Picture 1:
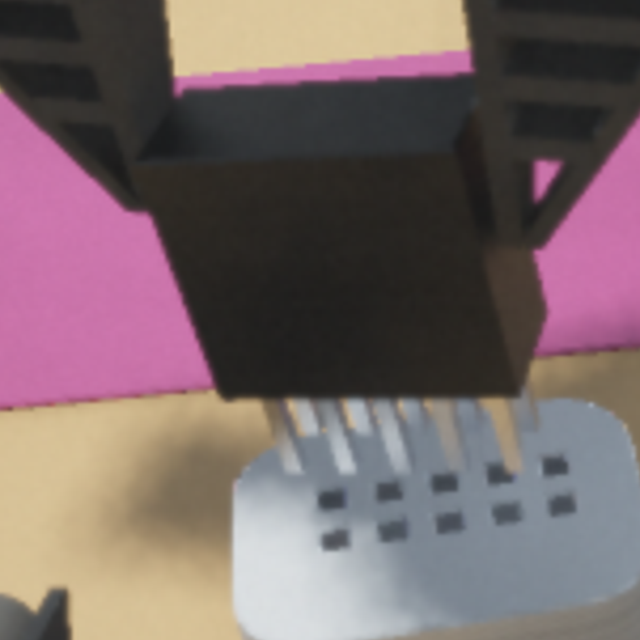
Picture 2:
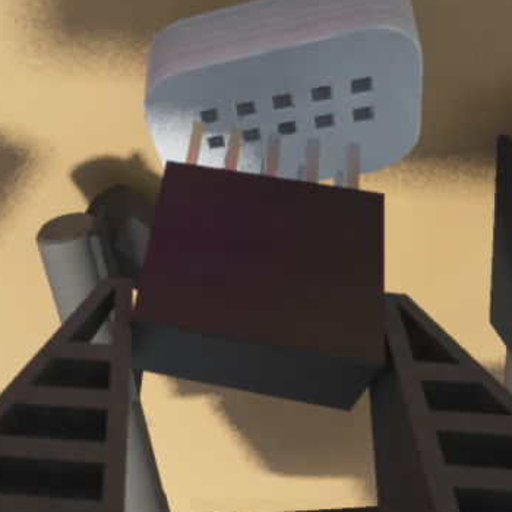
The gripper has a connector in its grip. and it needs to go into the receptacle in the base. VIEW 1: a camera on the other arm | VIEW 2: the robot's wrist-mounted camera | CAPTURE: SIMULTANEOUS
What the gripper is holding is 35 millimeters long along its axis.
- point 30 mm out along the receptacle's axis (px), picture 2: [296, 293]
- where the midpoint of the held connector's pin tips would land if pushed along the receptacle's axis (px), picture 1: [422, 500]
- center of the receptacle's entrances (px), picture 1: [446, 500]
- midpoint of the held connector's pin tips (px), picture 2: [270, 150]
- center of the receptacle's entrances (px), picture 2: [284, 116]
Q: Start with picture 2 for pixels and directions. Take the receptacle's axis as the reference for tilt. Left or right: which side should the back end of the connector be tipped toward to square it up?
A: Right
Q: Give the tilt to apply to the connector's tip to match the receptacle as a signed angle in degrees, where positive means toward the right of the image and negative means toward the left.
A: -6.5°
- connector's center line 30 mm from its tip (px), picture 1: [326, 164]
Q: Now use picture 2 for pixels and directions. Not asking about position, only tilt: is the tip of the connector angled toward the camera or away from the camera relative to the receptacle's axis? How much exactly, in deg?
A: away, 2.3°
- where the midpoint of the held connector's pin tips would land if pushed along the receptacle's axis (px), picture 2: [268, 117]
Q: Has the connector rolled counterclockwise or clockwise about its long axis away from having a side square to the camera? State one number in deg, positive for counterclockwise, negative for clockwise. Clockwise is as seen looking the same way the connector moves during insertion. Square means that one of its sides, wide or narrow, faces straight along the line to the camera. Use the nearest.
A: -7.1
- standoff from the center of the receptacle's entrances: 6.5 mm
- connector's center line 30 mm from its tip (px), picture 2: [248, 334]
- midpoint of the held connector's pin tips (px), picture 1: [413, 447]
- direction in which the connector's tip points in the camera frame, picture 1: [0.17, 0.81, 0.56]
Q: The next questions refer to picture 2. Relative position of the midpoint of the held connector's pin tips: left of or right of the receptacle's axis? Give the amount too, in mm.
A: left, 2.1 mm
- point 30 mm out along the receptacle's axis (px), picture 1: [406, 233]
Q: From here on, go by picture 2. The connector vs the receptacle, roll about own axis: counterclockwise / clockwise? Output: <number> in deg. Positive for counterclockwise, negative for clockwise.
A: -19.7
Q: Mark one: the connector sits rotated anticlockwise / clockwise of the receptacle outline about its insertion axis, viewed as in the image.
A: clockwise
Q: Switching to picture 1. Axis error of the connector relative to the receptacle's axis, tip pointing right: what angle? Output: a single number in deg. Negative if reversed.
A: 6.2
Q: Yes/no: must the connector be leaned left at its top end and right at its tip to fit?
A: no
